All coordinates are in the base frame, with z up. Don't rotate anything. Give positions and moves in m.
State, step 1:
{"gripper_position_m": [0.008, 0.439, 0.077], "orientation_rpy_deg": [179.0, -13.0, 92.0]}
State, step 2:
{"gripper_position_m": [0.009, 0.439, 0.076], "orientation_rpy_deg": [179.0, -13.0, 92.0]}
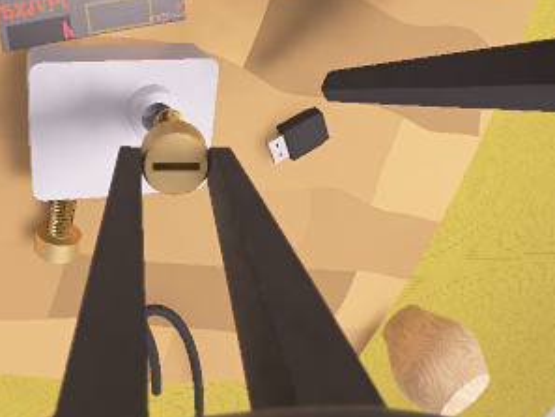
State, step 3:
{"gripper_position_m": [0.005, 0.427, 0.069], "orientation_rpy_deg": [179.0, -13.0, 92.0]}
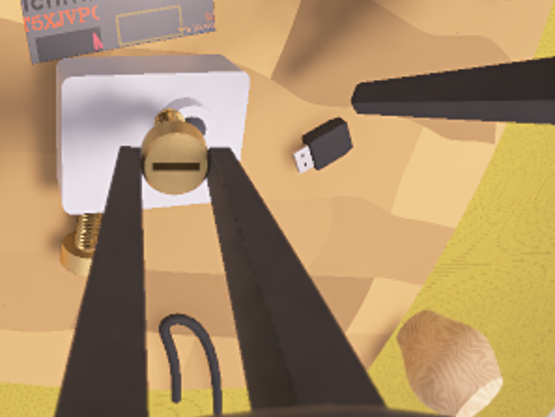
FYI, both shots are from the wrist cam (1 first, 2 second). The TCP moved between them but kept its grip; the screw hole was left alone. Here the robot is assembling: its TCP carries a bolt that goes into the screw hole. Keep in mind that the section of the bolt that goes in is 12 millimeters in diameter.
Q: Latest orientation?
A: [179.0, -13.0, 92.0]
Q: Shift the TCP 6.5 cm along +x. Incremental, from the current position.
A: [0.065, 0.000, 0.000]
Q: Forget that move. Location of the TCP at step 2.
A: [0.009, 0.439, 0.076]
